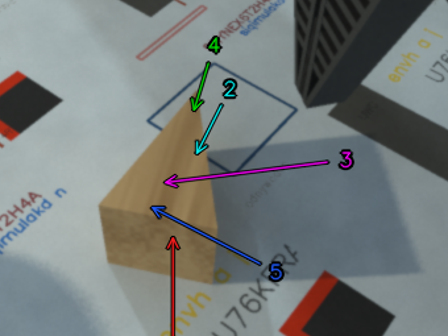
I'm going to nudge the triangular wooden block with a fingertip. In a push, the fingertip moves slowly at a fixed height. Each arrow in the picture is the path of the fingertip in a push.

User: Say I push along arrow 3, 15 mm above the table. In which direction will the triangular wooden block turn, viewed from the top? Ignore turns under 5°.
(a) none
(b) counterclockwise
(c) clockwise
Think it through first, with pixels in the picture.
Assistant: The push goes from [327, 162] to [165, 182].
In the picture, it goes mostly left.
The center of mass is at [172, 201].
The push's line passes above the center of mass.
Pushing left, above the center of mass, turns it counterclockwise.
Answer: b
